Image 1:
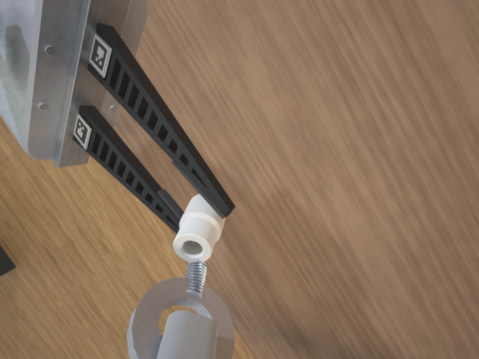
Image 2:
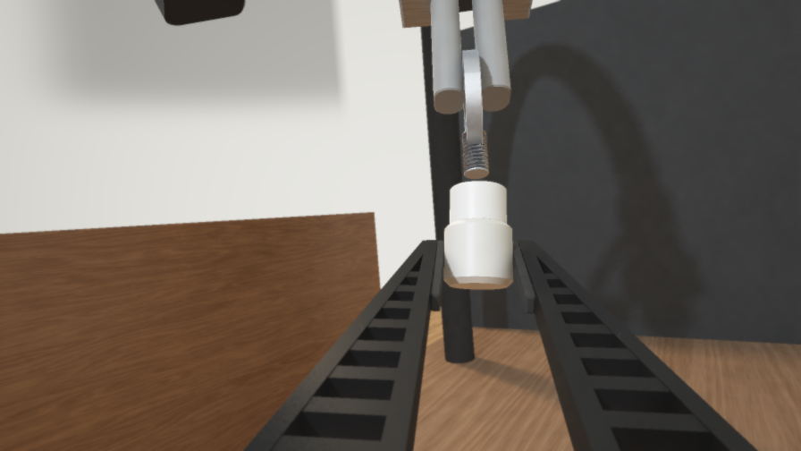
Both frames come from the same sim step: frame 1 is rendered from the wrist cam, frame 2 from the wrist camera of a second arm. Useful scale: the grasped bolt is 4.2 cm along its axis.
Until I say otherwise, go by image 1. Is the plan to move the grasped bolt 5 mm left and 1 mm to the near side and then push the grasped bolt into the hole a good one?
Not yet. Tilt the grasped bolt's tail end 6° left and 2° to the far side, pivoting on its tip. Then make that move, and slide it straight in.
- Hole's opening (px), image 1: (192, 249)
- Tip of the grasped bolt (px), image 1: (197, 266)
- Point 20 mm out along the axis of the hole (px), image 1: (175, 291)
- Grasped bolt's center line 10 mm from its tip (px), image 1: (193, 288)
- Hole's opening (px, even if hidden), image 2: (477, 189)
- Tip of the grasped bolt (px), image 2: (476, 174)
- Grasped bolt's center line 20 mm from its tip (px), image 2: (472, 118)
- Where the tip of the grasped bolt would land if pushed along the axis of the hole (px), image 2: (476, 194)
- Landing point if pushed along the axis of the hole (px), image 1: (202, 254)
